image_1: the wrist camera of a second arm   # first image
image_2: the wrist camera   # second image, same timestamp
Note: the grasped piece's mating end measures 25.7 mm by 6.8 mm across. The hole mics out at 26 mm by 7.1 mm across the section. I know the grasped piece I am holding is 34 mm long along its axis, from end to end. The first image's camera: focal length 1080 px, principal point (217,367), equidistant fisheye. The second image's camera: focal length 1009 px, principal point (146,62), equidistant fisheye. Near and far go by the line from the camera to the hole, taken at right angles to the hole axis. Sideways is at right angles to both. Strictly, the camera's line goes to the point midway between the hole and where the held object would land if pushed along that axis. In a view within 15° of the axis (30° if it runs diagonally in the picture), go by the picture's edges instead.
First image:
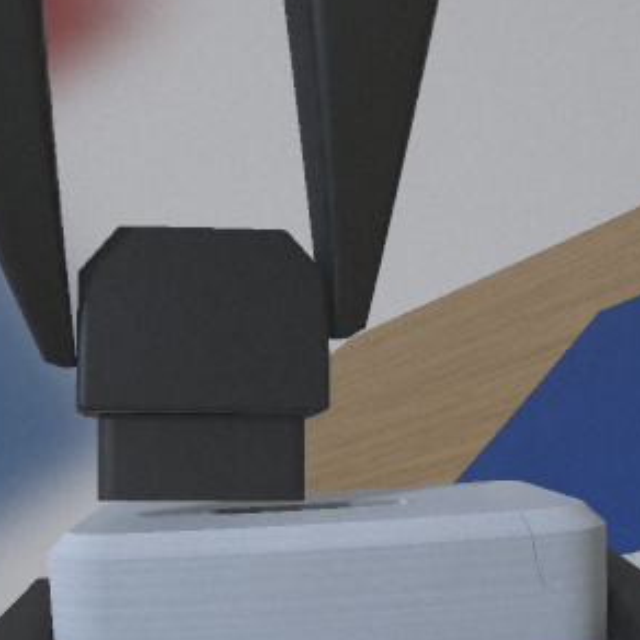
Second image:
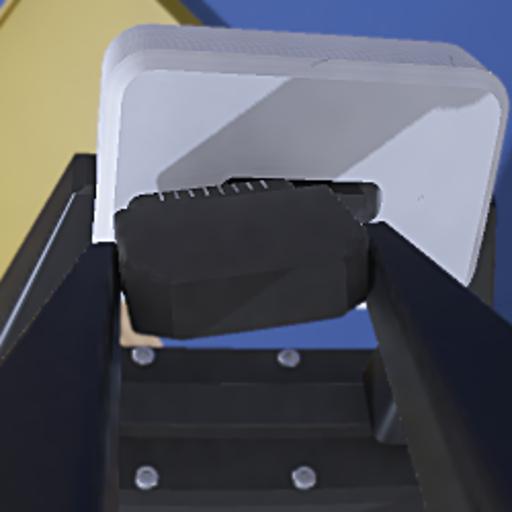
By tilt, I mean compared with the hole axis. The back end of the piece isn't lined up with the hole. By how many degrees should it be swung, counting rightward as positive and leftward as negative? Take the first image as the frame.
-3°
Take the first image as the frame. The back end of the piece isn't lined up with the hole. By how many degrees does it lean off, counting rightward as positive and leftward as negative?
+3°
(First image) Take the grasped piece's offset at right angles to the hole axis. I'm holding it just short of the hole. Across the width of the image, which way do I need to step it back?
To the right.
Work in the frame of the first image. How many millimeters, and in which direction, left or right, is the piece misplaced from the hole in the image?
14.0 mm, left
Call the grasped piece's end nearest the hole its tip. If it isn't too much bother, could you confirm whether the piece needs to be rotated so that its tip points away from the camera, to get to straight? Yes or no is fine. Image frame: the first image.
Yes
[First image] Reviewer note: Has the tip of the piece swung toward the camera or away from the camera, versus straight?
The tip has swung 6° toward the camera.
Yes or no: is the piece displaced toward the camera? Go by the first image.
Yes
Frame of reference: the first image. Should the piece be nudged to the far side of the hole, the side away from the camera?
Yes
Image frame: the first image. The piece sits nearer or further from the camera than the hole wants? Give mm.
Nearer, 0.9 mm.
